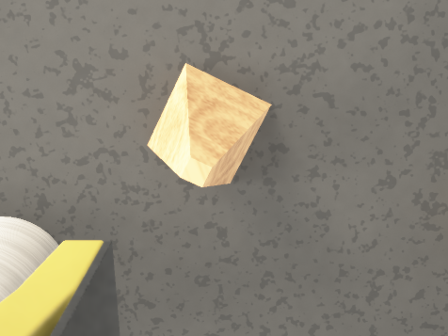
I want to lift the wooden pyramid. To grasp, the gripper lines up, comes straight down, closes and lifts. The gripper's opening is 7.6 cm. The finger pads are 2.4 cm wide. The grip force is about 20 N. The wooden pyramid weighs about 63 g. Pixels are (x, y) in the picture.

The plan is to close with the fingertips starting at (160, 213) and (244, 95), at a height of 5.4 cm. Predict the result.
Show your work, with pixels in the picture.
Way in: clear.
The fingers overlap it by 2.2 cm from their tips.
Width at the pads: 2.7 cm
Once gripped, the pads press on it about 20° from head-on.
Weight: about 63 g
Center of mass: (205, 136), 0.0 cm horizontally from the middle of where it's gripped
The pads can hold that.
Answer: It's held firmly, and lifts cleanly.
